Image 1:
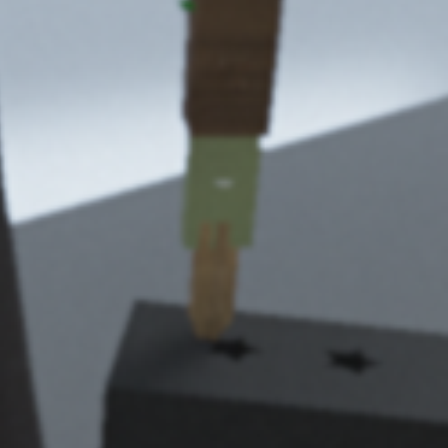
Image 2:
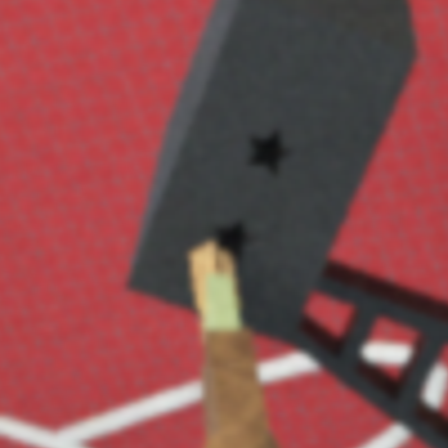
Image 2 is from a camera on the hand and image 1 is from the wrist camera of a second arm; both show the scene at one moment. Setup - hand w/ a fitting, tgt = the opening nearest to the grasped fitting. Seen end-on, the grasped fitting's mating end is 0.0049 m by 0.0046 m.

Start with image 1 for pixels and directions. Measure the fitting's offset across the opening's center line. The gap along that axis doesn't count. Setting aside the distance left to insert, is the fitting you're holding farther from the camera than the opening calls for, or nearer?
Farther
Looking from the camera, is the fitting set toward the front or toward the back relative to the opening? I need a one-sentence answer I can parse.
It is set toward the back.
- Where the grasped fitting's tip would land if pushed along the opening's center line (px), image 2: (209, 251)
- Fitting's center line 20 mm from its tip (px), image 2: (222, 339)
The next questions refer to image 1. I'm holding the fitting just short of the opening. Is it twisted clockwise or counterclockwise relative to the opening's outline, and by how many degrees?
Counterclockwise, 16 degrees.
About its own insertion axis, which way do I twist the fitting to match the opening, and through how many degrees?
Clockwise, through 16 degrees.
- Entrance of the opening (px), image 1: (230, 347)
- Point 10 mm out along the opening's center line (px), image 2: (228, 277)
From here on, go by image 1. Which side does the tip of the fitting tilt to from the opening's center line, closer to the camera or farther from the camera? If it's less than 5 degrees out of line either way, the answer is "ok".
Farther
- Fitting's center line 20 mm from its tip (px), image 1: (222, 165)
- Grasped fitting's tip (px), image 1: (208, 333)
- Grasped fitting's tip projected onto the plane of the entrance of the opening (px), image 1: (208, 336)
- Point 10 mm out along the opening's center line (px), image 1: (239, 259)
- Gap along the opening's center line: 0.4 mm
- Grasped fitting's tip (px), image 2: (208, 253)
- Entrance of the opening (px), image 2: (233, 240)
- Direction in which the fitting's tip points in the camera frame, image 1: [-0.10, 0.86, 0.51]
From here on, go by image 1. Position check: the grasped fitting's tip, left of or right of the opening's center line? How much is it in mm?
2.5 mm left
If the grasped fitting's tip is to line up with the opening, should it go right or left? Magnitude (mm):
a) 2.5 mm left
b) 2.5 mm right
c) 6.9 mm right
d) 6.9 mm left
b
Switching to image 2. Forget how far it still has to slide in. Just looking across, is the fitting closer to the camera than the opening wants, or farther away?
farther away
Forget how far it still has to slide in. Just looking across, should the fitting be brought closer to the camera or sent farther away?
closer
